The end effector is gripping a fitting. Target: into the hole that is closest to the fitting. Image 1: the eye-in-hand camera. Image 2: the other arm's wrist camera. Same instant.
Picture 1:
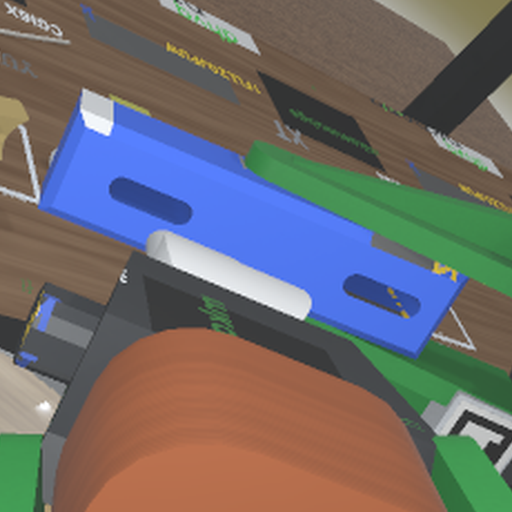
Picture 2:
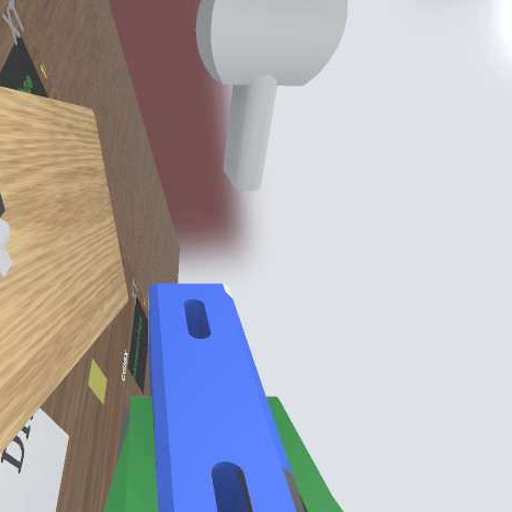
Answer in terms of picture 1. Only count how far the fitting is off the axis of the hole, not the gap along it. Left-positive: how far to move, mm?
6.1 mm
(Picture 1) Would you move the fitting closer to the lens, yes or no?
No
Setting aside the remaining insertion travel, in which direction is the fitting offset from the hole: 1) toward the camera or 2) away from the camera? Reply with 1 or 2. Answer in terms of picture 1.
1
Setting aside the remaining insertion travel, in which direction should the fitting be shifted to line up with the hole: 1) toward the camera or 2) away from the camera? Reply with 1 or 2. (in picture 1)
2
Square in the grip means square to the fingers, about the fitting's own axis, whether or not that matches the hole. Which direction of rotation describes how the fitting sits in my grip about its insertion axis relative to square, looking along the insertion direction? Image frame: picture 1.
Clockwise
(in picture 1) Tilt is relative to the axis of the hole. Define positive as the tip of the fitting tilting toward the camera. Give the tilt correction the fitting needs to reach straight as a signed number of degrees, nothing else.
2
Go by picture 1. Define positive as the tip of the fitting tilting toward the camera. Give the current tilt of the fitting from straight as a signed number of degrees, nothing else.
-2
